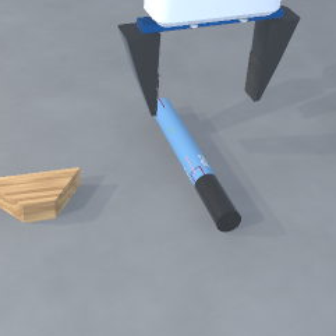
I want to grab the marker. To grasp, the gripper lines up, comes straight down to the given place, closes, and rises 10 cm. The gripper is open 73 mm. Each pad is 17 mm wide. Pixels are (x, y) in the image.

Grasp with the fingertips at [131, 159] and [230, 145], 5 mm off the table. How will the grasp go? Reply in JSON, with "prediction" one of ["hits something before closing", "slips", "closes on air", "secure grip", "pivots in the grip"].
{"prediction": "secure grip"}
